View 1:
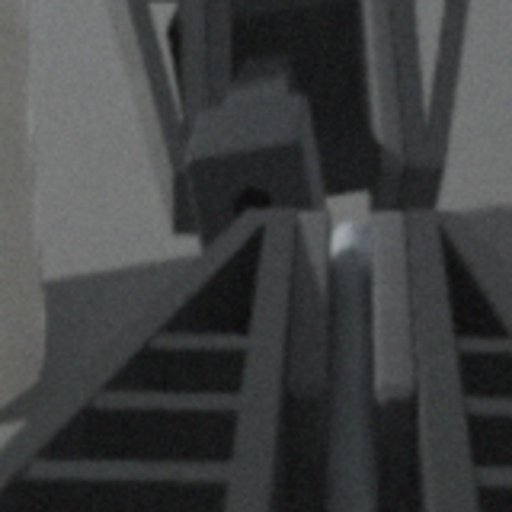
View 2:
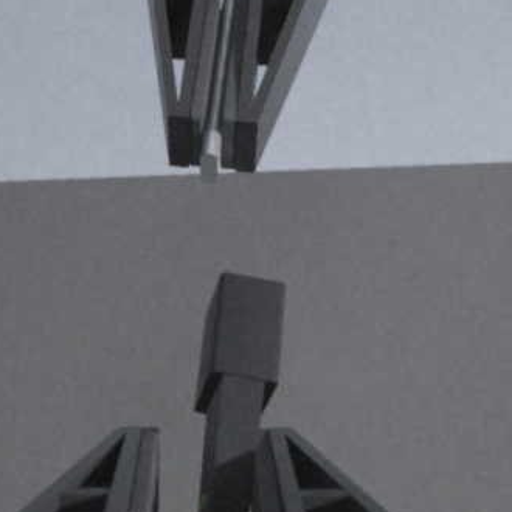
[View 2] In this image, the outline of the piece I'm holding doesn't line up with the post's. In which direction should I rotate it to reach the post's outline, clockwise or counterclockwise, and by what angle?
Counterclockwise, 10.1°.
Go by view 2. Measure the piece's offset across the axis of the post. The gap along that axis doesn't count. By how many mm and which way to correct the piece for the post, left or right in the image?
7.1 mm left
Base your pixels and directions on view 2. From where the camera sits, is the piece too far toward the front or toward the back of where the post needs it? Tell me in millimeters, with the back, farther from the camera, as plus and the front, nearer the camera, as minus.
+4.1 mm
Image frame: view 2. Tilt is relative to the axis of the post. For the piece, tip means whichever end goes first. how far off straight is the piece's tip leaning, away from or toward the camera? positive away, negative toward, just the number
-3.5°
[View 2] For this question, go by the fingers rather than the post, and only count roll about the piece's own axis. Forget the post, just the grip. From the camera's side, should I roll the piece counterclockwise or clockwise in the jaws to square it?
counterclockwise
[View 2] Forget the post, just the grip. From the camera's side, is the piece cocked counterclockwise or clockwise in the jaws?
clockwise
